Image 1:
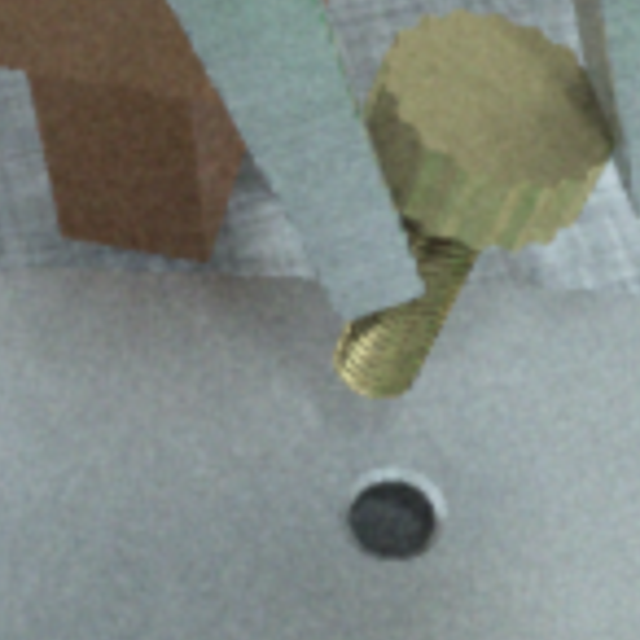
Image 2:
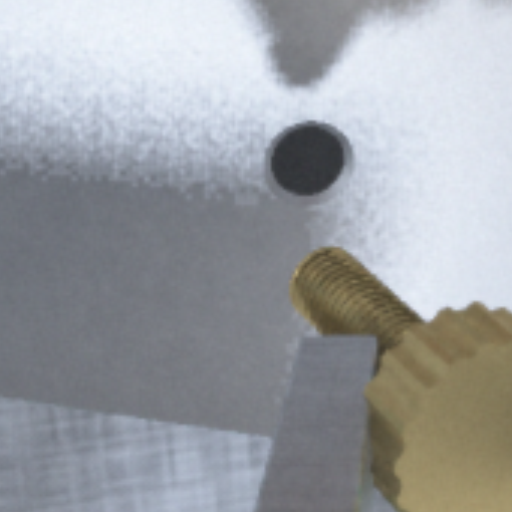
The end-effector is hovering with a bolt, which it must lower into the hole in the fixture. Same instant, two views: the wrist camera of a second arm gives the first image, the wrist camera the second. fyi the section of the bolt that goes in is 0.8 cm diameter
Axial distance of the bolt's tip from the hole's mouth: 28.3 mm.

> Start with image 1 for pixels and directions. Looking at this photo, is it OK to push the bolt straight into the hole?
No. Swing the bolt's back end 17° left and 6° closer to the camera, pivoting on its tip. Shift the bolt 1.9 mm right and 0.8 mm farther from the camera. Then push it straight in.
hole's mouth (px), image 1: (392, 513)
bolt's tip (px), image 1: (373, 366)
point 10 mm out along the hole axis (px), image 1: (393, 463)
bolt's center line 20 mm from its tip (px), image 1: (443, 220)
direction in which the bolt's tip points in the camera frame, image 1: [-0.28, 0.62, 0.73]
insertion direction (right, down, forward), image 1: [0.01, 0.57, 0.82]
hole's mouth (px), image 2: (308, 164)
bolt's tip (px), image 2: (322, 280)
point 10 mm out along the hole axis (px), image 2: (319, 199)
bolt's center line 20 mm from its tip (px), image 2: (414, 367)
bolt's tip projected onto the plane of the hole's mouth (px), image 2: (291, 168)
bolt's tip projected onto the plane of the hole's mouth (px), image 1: (373, 520)
